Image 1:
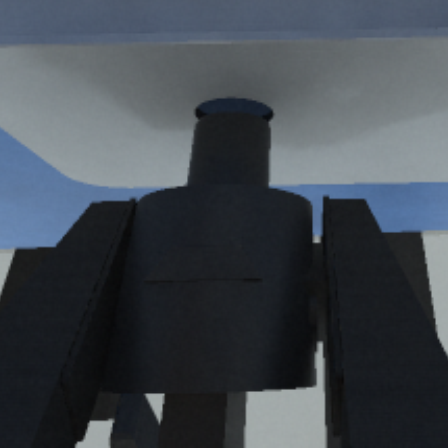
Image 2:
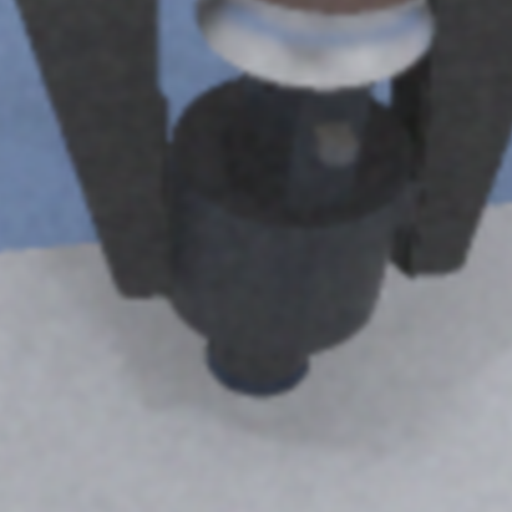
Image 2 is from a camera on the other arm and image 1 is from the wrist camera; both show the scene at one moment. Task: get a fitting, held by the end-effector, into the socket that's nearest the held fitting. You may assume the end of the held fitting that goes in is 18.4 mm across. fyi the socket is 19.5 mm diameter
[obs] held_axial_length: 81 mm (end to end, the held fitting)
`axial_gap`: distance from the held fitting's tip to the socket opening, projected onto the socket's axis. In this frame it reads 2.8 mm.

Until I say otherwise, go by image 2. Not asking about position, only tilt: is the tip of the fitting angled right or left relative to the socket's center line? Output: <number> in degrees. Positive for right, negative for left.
0
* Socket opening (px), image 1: [234, 114]
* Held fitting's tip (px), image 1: [233, 125]
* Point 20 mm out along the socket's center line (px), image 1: [226, 204]
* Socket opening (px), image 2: [257, 357]
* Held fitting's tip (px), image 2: [258, 347]
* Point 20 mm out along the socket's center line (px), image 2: [269, 280]
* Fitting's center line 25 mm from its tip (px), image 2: [275, 247]
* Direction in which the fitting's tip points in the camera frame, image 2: [0.01, 0.60, 0.80]
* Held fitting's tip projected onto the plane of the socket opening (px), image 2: [257, 357]
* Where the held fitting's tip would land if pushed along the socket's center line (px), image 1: [234, 114]
